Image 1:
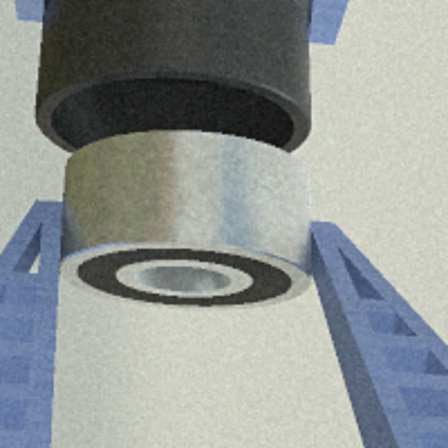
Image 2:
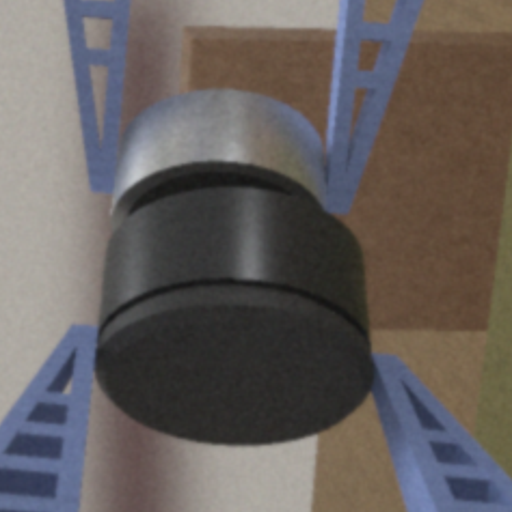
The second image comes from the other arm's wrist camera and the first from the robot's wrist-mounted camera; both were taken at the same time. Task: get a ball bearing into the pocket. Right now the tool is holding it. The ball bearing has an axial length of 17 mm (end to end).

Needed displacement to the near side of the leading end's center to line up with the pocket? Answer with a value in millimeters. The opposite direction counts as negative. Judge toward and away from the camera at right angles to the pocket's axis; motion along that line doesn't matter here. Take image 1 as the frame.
1
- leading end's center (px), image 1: (185, 176)
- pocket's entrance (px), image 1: (171, 128)
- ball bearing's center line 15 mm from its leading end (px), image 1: (183, 269)
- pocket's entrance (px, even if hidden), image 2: (232, 265)
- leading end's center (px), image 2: (218, 229)
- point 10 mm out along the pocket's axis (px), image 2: (232, 219)
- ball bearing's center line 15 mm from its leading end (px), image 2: (219, 164)
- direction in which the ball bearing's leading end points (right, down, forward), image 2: [-0.09, 0.76, -0.64]
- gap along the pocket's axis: 8 mm
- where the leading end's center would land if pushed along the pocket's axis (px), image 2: (217, 265)
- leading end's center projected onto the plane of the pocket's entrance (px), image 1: (186, 130)
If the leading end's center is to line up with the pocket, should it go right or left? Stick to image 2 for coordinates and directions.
right
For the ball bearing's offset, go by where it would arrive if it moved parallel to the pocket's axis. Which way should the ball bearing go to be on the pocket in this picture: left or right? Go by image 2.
right
